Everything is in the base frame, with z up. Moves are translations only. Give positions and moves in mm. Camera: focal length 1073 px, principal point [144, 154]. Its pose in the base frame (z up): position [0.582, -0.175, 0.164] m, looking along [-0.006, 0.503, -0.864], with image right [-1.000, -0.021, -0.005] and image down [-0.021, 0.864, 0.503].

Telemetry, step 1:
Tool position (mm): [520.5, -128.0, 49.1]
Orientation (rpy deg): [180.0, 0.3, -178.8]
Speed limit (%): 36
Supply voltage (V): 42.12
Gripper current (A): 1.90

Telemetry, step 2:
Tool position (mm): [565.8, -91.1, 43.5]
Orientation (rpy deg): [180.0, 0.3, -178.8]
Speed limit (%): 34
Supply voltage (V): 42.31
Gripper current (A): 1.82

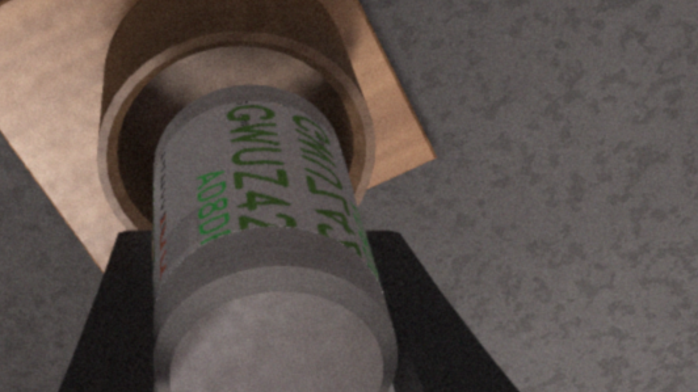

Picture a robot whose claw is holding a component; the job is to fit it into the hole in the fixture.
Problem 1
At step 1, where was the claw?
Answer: [520.5, -128.0, 49.1]
